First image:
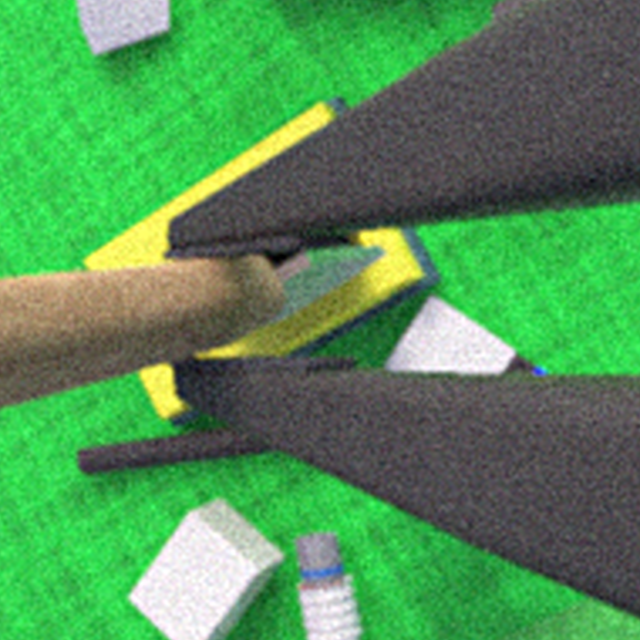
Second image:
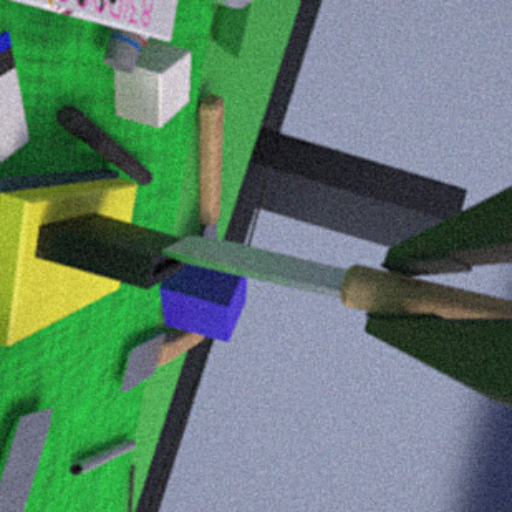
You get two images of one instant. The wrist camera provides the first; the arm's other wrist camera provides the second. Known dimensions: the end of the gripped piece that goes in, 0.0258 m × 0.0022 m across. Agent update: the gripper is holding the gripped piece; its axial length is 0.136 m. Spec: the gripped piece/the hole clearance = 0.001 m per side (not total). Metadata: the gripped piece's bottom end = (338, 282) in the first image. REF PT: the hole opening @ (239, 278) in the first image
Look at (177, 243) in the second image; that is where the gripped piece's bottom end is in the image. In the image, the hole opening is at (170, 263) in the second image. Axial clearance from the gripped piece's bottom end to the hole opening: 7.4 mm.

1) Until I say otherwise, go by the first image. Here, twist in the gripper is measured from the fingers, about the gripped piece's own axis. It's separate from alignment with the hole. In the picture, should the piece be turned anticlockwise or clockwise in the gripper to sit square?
clockwise
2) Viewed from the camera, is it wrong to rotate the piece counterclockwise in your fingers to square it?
Yes
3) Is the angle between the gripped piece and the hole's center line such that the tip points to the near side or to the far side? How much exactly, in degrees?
2 deg to the far side
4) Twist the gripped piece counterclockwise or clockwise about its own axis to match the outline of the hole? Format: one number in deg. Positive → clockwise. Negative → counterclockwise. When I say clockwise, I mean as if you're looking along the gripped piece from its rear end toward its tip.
1
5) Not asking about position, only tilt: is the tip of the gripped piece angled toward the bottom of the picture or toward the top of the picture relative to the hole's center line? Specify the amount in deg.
3 deg up
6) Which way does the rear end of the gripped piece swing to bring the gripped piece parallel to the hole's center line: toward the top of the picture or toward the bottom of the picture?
Up
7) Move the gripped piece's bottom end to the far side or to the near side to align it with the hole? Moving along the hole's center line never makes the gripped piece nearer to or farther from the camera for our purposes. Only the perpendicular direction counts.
Far side
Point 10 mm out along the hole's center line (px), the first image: (218, 278)
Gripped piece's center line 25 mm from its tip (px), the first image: (293, 291)
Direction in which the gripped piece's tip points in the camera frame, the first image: [0.43, -0.10, 0.90]
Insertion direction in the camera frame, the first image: [0.46, -0.05, 0.89]
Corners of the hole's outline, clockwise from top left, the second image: (154, 265), (186, 249), (183, 260), (152, 278)
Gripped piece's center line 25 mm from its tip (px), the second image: (261, 263)
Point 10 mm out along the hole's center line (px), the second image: (199, 271)
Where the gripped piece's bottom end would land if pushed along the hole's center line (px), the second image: (152, 236)
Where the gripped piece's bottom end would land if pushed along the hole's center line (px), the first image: (350, 282)
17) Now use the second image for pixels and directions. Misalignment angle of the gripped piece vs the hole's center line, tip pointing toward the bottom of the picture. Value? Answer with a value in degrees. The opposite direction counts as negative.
3
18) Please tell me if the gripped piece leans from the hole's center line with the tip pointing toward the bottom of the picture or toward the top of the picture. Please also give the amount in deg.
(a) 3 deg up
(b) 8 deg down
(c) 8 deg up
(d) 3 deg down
d
